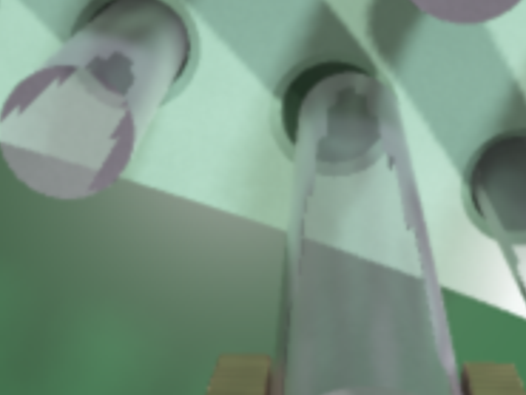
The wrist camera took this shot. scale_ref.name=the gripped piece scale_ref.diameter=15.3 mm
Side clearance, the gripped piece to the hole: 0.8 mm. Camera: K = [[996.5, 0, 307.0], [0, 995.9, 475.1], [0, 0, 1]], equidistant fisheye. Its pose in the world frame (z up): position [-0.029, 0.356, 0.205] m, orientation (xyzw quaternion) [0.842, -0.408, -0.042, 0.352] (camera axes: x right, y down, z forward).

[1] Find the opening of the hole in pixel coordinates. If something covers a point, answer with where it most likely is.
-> [334, 115]
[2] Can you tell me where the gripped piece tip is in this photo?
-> [350, 120]
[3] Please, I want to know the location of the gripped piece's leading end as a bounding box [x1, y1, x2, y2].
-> [304, 76, 396, 162]
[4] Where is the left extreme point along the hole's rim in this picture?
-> [280, 115]
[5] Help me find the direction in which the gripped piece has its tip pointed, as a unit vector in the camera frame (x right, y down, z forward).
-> [0.02, -0.60, 0.80]
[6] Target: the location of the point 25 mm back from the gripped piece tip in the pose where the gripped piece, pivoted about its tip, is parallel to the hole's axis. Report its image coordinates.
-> [359, 169]
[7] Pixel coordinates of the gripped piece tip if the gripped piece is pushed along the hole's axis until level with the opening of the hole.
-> [348, 109]
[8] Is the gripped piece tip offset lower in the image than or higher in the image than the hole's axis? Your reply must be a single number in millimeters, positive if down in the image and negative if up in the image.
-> -1.0
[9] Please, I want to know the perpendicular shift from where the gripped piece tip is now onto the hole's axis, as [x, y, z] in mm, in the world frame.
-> [-2.1, 0.9, -0.4]
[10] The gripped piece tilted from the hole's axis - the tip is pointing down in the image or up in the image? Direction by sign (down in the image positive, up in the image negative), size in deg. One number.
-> -1.6
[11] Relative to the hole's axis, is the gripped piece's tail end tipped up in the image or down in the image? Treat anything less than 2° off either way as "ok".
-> ok
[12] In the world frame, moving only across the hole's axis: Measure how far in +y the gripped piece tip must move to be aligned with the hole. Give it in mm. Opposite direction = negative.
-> 0.9
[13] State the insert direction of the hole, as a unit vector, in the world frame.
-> [0.08, -0.21, -0.97]
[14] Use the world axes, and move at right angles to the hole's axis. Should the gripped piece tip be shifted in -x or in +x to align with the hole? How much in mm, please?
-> 2.1 mm -x
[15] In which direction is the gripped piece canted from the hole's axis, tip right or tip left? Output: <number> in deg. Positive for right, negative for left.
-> 1.7
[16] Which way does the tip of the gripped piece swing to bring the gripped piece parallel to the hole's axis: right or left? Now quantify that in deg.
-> 1.7° left
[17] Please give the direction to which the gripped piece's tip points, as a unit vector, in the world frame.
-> [0.12, -0.21, -0.97]
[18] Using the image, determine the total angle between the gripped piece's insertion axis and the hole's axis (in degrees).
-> 2.3
